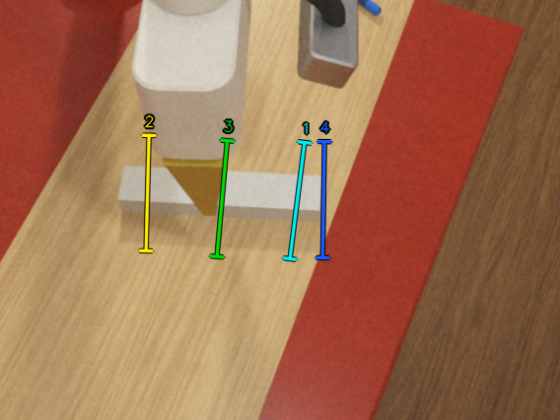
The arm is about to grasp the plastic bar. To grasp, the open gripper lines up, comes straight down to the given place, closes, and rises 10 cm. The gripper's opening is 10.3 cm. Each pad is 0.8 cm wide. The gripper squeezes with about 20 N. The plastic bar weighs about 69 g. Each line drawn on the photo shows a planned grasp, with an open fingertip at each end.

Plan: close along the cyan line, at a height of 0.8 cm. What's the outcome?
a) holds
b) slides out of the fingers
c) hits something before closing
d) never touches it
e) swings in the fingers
a
